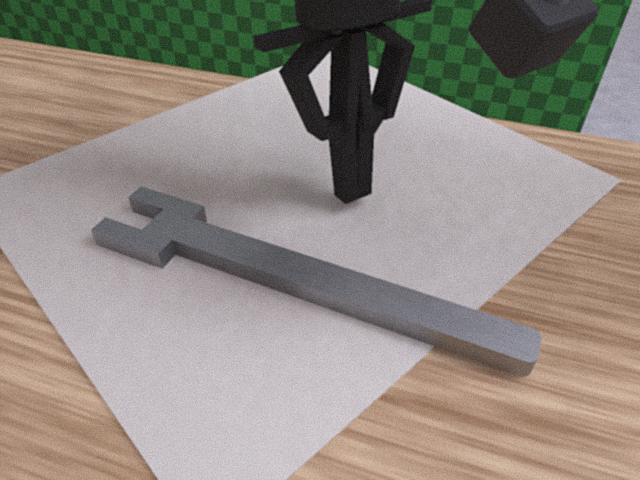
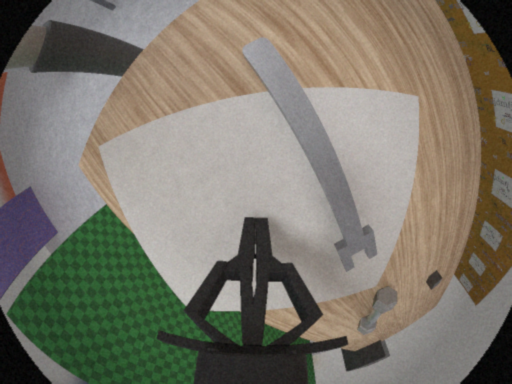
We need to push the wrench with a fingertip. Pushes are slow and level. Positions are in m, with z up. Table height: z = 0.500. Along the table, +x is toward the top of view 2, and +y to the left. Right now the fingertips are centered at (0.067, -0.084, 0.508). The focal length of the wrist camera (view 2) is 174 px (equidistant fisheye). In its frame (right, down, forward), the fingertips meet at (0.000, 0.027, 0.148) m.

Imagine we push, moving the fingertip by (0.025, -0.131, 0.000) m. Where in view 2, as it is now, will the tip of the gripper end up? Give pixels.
(389, 197)

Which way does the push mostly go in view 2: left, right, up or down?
right

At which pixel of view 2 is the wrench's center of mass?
(336, 191)

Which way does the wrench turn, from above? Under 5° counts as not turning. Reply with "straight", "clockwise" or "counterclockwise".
counterclockwise

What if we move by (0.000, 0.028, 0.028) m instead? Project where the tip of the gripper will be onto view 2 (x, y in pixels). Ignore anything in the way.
(217, 243)

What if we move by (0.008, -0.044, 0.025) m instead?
(315, 233)

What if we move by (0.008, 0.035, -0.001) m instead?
(215, 213)
